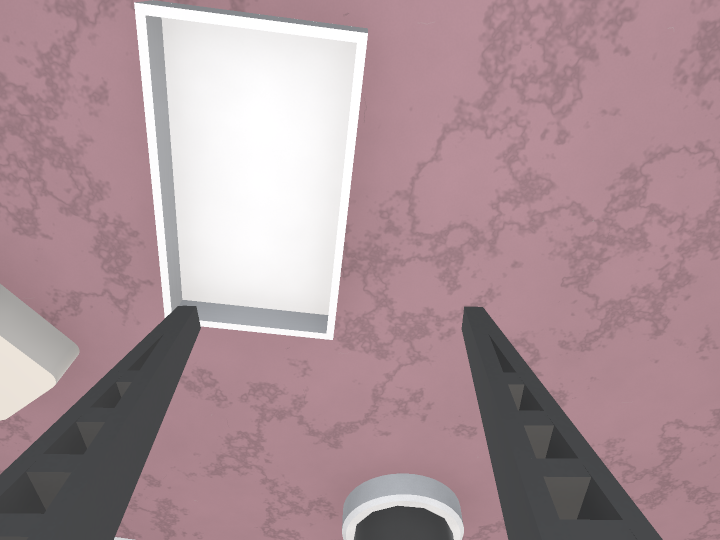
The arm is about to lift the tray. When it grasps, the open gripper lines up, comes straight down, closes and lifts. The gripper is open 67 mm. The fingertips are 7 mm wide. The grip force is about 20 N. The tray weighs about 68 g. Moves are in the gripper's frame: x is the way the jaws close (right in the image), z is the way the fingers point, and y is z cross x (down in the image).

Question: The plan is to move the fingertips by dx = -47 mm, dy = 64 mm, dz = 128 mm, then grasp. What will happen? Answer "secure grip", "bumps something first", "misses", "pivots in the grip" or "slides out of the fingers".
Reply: bumps something first

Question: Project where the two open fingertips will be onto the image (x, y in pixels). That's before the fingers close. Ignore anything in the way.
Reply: (201, 273) and (325, 273)

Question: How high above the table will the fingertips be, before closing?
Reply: 8 mm

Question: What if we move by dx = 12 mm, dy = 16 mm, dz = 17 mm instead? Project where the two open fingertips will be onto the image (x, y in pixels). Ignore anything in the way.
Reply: (265, 327) and (489, 328)

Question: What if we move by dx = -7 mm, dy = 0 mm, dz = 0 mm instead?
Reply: (170, 316) and (434, 317)

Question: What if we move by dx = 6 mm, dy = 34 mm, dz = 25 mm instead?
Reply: (255, 356) and (458, 357)
